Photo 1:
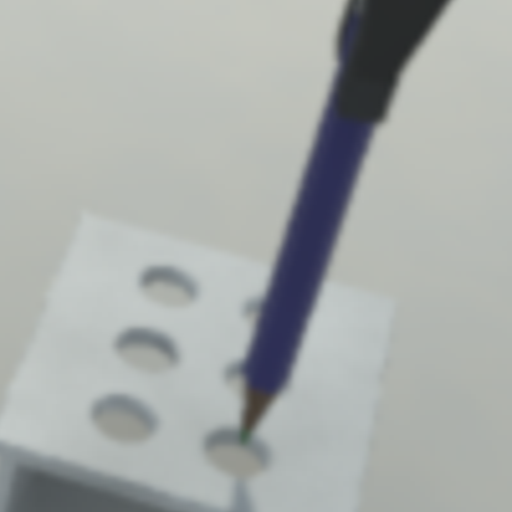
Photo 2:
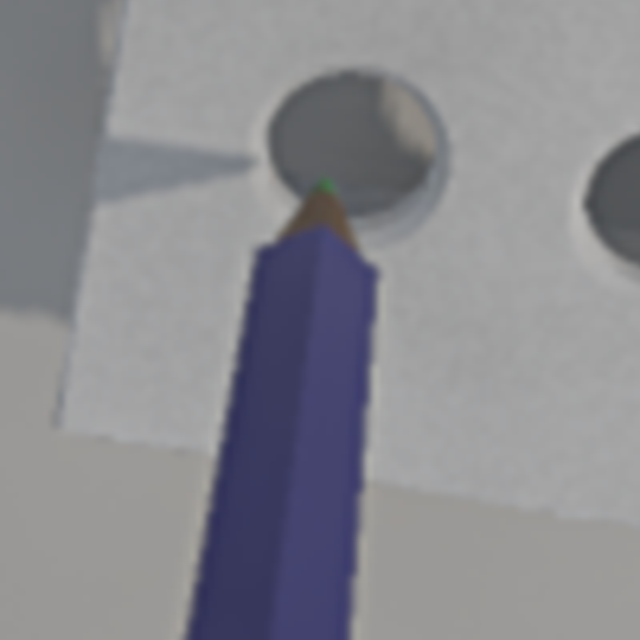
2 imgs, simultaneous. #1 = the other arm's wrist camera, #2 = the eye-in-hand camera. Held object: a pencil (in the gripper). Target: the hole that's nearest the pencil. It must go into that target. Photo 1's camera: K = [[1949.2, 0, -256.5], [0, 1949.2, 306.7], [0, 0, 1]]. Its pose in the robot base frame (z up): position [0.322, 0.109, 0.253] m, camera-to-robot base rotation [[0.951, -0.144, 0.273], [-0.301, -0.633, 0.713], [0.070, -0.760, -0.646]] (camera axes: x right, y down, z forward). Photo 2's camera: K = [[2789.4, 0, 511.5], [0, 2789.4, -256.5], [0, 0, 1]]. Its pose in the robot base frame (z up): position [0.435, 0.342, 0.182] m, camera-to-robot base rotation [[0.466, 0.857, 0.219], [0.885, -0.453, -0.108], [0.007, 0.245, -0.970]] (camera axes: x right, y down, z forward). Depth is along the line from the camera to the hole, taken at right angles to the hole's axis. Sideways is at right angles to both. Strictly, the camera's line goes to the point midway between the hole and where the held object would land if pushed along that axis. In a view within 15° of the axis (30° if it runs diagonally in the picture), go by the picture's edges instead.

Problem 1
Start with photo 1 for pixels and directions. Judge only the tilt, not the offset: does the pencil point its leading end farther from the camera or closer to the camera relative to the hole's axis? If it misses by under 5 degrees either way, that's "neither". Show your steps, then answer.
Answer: If it were straight, the pencil would be seen about 49° from end-on
It's seen about 49° from end-on
Its tail end leans 49 - 49 = 0°
Answer: neither

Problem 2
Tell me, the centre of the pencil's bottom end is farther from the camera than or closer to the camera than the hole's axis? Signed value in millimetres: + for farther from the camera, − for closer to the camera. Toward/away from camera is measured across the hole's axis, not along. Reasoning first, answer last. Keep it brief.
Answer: Photo 1: leading end at [243, 443], hole at [237, 452]
Photo 2: leading end at [325, 183], hole at [349, 158]
Let g be the gap along the axis, d the offset away from photo 1's camera, and s the offset to the right in photo 1
s ≈ 0.4 mm
In photo 1 it looks 1.8 mm out along the axis: 0.75 g + 0.66 d = 1.8
In photo 2 it looks -1.2 mm across the axis (right is positive): 1.0 d - 0.09 s = -1.2
Solving: g = 3.4 mm, d = -1.2 mm
Answer: -1.2
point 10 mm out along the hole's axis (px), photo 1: [251, 409]
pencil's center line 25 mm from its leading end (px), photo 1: [280, 330]
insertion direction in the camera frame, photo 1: [-0.07, 0.76, 0.65]
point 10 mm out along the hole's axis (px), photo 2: [340, 227]
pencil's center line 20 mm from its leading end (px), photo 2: [305, 336]
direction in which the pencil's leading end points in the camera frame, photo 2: [-0.01, -0.24, 0.97]
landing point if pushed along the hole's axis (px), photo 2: [328, 160]
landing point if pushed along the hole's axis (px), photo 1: [238, 457]
